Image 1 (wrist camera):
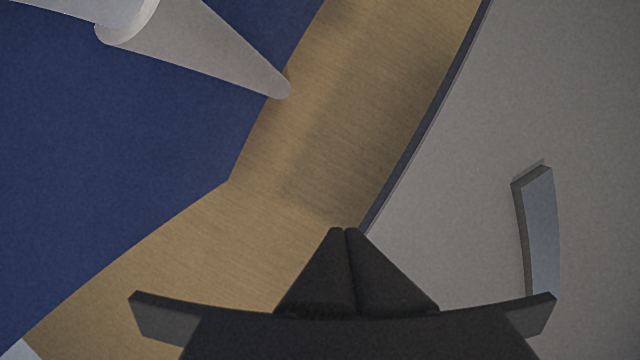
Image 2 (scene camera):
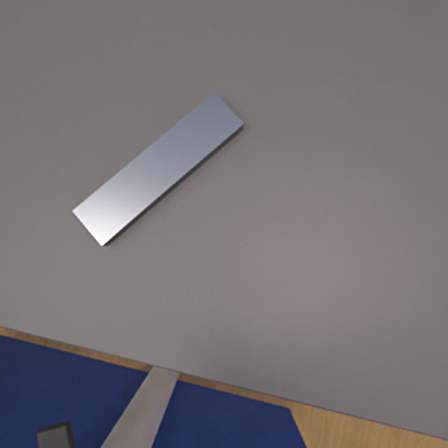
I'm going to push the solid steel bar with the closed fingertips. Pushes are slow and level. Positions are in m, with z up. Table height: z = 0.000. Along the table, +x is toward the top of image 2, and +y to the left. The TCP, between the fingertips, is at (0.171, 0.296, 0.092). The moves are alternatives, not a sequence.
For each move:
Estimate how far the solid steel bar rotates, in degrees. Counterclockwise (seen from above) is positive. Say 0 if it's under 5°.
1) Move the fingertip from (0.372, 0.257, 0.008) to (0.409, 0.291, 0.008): 0
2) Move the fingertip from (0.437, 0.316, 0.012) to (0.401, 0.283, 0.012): 0
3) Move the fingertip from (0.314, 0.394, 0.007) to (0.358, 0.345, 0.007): 0
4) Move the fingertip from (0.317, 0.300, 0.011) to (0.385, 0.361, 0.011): -31
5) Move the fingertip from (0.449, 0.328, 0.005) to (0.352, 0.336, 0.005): 20
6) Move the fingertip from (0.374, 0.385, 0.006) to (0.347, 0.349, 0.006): 16
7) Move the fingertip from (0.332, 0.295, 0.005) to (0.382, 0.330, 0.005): -21
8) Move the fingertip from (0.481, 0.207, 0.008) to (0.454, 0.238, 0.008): 0
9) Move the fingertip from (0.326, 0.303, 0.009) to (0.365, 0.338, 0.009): -16
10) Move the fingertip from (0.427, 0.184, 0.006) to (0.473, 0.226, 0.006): 18
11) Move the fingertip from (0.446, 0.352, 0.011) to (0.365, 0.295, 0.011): 34
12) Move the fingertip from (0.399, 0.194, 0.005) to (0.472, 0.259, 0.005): 30
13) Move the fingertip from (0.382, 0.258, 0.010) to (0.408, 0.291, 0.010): 0
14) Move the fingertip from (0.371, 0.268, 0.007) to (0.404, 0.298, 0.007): -20
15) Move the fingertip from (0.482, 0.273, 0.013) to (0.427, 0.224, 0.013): -30
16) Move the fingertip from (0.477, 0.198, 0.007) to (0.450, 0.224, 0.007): 0
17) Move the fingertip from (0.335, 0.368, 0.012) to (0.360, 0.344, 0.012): 0
